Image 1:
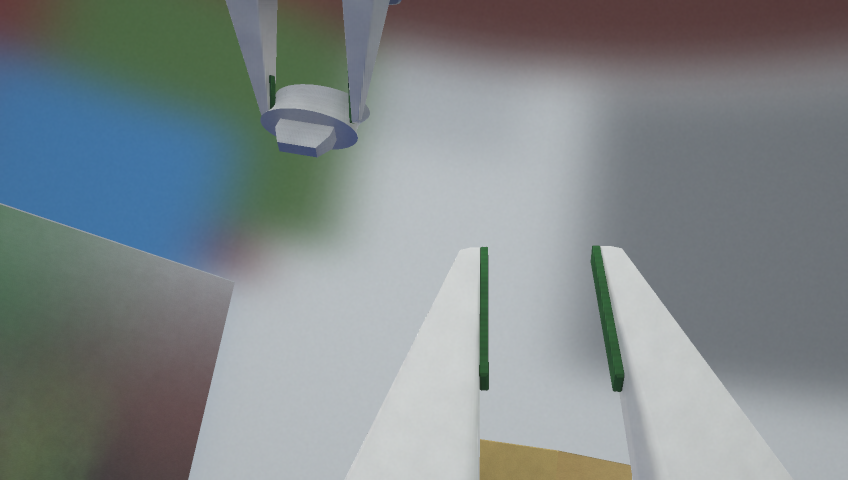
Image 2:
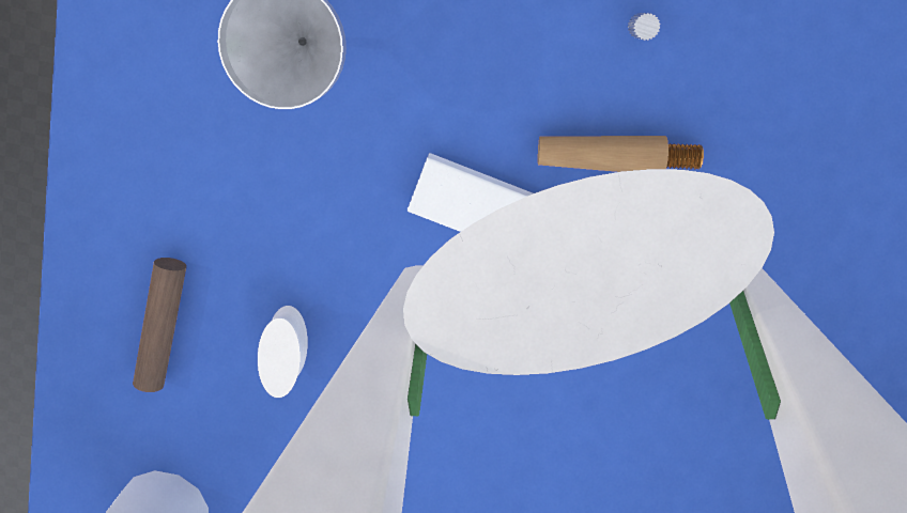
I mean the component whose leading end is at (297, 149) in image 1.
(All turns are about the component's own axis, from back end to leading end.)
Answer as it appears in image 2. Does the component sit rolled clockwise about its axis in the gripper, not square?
No
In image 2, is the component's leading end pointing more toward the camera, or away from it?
Away
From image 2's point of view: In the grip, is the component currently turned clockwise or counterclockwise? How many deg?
Counterclockwise, 16°
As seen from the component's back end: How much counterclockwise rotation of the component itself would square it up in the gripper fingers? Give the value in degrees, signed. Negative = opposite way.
-16
